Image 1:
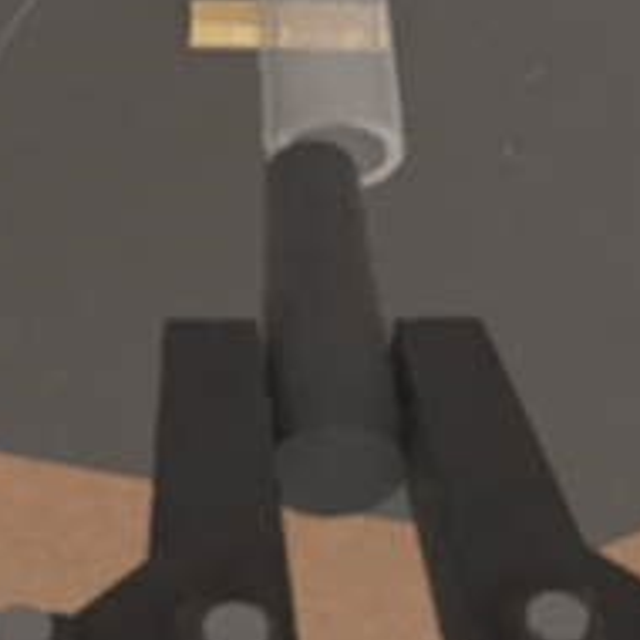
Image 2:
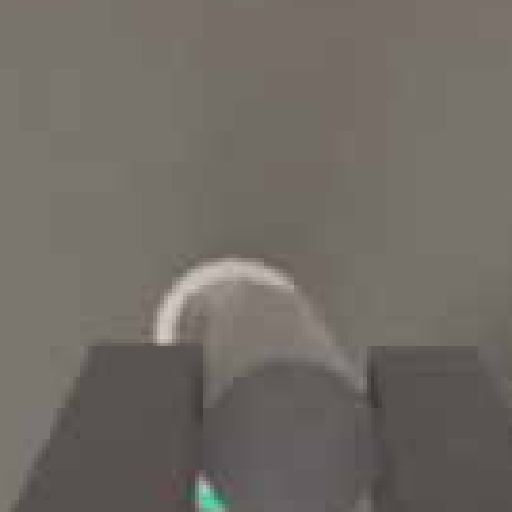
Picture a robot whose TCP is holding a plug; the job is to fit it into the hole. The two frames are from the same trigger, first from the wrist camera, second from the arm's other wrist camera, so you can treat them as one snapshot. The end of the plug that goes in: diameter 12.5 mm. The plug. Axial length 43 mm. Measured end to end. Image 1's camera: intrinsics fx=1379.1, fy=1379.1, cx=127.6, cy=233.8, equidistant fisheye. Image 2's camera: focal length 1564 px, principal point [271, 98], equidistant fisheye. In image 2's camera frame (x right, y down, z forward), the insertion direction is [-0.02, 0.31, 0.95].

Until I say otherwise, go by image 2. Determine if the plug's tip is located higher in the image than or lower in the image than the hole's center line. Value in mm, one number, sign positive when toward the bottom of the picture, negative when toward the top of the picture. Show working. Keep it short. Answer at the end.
Leading end at [265, 340], hole at [234, 337]
Gap along the axis ≈ 3.7 mm
Pushed straight in, it lands at [264, 346]
Its miss has a component of 8.1 px toward the bottom of the picture
Scale that way ≈ 9.79 px/mm
Offset = 8.1 / 9.79 = 0.8 mm
Answer: 0.8
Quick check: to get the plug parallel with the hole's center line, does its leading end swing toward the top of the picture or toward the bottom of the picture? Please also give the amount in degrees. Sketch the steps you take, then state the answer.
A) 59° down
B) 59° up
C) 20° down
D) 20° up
Leading end at [265, 340]
30 mm back along its center line: [280, 408]
If it were straight, that would be at [271, 277]
The difference has a component of 127.3 px toward the bottom of the picture
At about 12.38 px/mm, that's 127.3 / 12.38 = 10.3 mm
Its rear end leans asin(10.3 / 30) = 20° that way, so its leading end points toward the top of the picture
Answer: C
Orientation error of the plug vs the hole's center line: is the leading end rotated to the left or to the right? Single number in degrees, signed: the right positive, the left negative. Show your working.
Leading end at [265, 340]
30 mm back along its center line: [280, 408]
If it were straight, that would be at [271, 277]
The difference has a component of 10.0 px to the right
At about 12.5 px/mm, that's 10.0 / 12.5 = 0.8 mm
Its rear end leans asin(0.8 / 30) = 2° that way, so its leading end points to the left
Answer: -2
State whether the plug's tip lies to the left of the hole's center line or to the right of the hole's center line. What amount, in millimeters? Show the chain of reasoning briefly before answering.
Leading end at [265, 340], hole at [234, 337]
Gap along the axis ≈ 3.7 mm
Pushed straight in, it lands at [264, 346]
Its miss has a component of 29.9 px to the right
Scale that way ≈ 9.89 px/mm
Offset = 29.9 / 9.89 = 3.0 mm
Answer: Right, 3.0 mm
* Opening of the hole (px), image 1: [334, 155]
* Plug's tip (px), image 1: [310, 179]
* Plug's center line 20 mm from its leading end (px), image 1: [321, 300]
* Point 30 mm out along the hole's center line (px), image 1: [349, 396]
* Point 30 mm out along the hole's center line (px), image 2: [233, 276]
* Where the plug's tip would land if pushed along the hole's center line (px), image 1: [309, 151]
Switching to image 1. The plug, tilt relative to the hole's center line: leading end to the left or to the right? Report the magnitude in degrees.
Left, 1°
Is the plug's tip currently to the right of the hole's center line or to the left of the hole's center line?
Left
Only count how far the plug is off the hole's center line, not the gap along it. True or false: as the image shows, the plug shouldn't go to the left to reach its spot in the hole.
True
